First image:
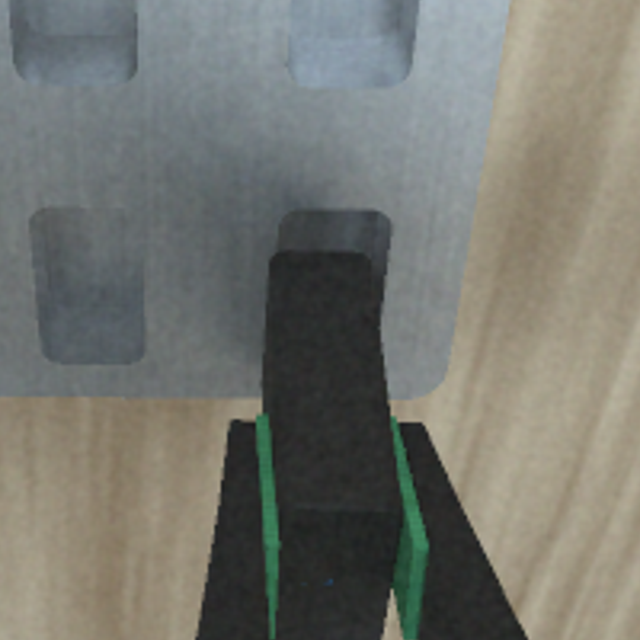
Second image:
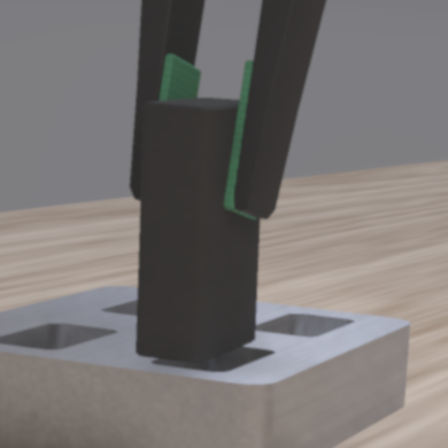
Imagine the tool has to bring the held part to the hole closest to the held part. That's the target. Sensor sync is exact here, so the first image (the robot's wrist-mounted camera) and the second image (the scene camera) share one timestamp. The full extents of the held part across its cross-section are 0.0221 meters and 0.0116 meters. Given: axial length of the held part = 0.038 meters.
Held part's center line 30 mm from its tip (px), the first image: (327, 519)
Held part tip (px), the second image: (196, 348)
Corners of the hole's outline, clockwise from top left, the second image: (145, 363), (207, 341), (280, 351), (223, 373)
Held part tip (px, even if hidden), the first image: (314, 323)
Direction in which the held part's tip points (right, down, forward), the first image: [0.03, -0.65, 0.76]
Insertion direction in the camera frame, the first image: [0.01, -0.64, 0.77]
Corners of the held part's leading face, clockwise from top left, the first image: (273, 250), (368, 253), (351, 390), (264, 387)
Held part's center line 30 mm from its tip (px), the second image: (203, 154)
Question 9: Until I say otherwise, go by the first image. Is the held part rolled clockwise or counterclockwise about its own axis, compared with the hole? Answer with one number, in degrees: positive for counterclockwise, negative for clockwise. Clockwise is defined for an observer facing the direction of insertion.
-1
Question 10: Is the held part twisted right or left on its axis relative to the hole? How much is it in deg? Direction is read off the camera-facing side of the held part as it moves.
Right, 1 deg
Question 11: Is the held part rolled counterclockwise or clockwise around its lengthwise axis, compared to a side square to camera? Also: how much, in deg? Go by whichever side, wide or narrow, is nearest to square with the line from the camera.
Clockwise, 7 deg
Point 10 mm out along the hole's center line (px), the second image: (218, 293)
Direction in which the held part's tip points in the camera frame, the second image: [-0.05, 0.99, 0.13]
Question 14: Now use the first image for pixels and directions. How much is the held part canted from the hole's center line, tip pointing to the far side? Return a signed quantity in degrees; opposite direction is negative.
-1
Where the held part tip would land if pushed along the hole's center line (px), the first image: (313, 314)
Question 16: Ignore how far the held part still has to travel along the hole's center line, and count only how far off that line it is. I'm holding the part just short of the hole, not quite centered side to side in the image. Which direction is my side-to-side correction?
Rightward.
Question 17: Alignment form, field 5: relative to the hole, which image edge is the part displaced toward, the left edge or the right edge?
Left edge
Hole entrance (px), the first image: (329, 291)
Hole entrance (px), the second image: (214, 357)
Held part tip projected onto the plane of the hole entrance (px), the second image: (196, 358)
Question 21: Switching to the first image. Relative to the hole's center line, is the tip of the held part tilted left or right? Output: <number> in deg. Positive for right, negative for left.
1
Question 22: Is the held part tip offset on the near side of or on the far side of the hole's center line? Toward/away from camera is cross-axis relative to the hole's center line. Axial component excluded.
Far side
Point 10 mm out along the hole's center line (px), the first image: (335, 347)
